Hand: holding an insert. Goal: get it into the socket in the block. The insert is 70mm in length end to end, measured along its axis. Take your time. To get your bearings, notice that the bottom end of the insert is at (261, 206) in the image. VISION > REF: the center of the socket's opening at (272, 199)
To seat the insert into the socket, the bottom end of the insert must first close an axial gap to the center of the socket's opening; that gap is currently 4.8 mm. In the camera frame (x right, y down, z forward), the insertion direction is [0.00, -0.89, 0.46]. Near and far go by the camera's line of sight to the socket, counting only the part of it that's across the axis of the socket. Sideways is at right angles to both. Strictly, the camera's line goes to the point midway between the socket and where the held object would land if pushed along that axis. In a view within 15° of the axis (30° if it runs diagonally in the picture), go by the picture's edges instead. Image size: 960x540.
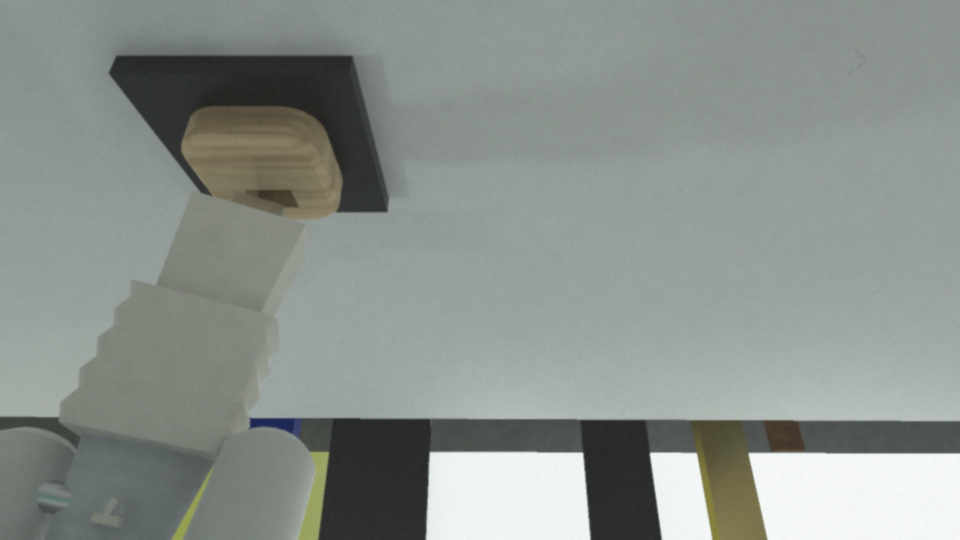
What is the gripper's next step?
Tilt the insert's tail end 9° right, pivoting on its leading end. Twist it 17° counterclockwise, as seen from its tail end. Shift the insert 1.7 mm right and 3.7 mm farther from the camera. Then push it straight in.
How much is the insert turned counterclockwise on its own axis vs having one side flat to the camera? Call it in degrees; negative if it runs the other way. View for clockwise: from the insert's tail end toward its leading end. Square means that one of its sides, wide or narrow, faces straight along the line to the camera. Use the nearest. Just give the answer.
15
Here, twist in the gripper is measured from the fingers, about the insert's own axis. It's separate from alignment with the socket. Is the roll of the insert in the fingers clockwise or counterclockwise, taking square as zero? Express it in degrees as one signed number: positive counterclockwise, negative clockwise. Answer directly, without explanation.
-17
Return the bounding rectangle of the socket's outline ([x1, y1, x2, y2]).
[244, 190, 299, 207]
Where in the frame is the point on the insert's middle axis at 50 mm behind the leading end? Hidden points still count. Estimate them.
(145, 458)
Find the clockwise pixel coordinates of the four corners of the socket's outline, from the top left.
(244, 190), (290, 190), (299, 207), (255, 207)
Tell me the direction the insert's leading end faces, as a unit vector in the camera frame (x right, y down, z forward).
[0.14, -0.84, 0.53]
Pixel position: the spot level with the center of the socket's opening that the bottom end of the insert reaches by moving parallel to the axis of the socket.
(266, 187)
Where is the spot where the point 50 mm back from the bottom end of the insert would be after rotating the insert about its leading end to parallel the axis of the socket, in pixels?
(203, 466)
